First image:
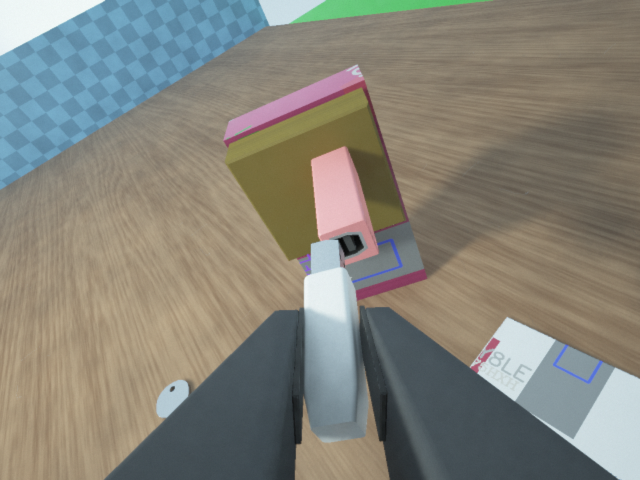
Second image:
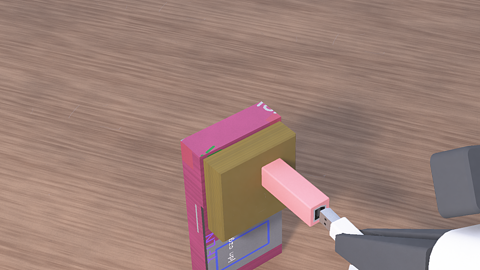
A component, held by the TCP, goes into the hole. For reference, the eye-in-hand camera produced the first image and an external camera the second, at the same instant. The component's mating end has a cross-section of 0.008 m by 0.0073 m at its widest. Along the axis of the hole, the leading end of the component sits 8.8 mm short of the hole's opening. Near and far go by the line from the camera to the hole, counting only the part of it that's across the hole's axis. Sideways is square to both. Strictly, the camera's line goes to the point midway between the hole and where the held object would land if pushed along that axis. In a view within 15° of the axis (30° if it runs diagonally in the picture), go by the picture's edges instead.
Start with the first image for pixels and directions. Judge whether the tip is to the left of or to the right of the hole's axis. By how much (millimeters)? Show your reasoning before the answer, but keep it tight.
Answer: Tip at (328, 249), hole at (349, 245)
Gap along the axis ≈ 8.8 mm
Pushed straight in, it lands at (326, 229)
Its miss has a component of 21.0 px to the left
Scale that way ≈ 3.33 px/mm
Offset = 21.0 / 3.33 = 6.3 mm
=> 6.3 mm left

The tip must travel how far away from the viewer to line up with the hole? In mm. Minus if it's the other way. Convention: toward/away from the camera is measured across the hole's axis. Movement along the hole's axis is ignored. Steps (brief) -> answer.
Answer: The first image: tip at (328, 249), hole at (349, 245)
The second image: tip at (324, 213), hole at (319, 212)
Let g be the gap along the axis, d the offset away from the first image's camera, and s the offset to the right in the first image
s ≈ -6.3 mm
In the first image it looks 0.2 mm out along the axis: 0.67 g + 0.74 d + 0.03 s = 0.2
In the second image it looks -1.3 mm across the axis (down is positive): 0.74 d - 0.67 s = -1.3
Solving: g = 8.8 mm, d = -7.5 mm
=> 7.5

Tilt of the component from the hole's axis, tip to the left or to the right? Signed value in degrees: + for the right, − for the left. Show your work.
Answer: Tip at (328, 249)
30 mm back along its center line: (333, 346)
If it were straight, that would be at (339, 342)
The difference has a component of 6.6 px to the left
At about 4.59 px/mm, that's 6.6 / 4.59 = 1.4 mm
Its rear end leans asin(1.4 / 30) = 3° that way, so its tip points to the right
=> 3

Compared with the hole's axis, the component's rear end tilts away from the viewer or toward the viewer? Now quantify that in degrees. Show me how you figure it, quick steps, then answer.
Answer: Tip at (328, 249)
30 mm back along its center line: (333, 346)
If it were straight, that would be at (339, 342)
The difference has a component of 3.7 px away from the viewer
At about 2.67 px/mm, that's 3.7 / 2.67 = 1.4 mm
Its rear end leans asin(1.4 / 30) = 3° that way, so its tip points toward the viewer
=> 3 deg away

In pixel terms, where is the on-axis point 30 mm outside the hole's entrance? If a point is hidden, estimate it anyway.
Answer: (364, 325)

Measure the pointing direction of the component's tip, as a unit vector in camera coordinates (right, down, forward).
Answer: [-0.02, -0.69, 0.73]

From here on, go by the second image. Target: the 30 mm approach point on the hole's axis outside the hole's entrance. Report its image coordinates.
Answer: (353, 241)

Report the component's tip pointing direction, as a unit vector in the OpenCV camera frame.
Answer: [-0.55, -0.54, 0.64]

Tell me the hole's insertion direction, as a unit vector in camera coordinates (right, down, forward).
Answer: [-0.60, -0.49, 0.63]

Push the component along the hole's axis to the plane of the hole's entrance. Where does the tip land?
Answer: (314, 205)

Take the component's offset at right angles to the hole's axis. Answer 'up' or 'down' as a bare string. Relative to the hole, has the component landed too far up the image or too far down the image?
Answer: up

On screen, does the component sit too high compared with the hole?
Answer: Yes
